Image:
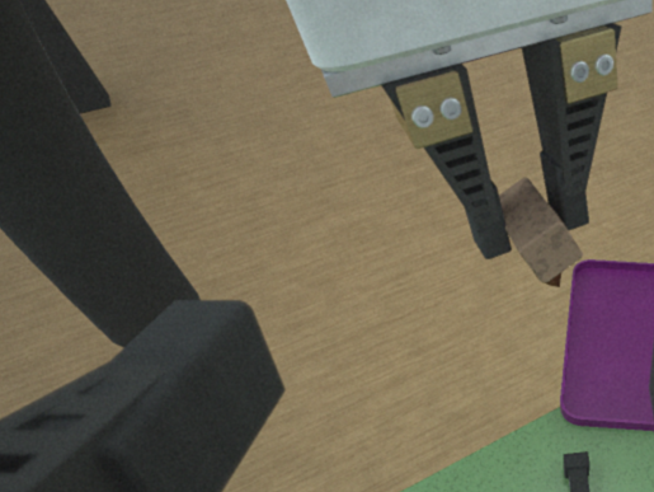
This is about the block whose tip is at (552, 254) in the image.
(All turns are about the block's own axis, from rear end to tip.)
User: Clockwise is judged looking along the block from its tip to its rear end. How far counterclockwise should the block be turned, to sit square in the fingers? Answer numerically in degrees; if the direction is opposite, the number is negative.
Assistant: -20
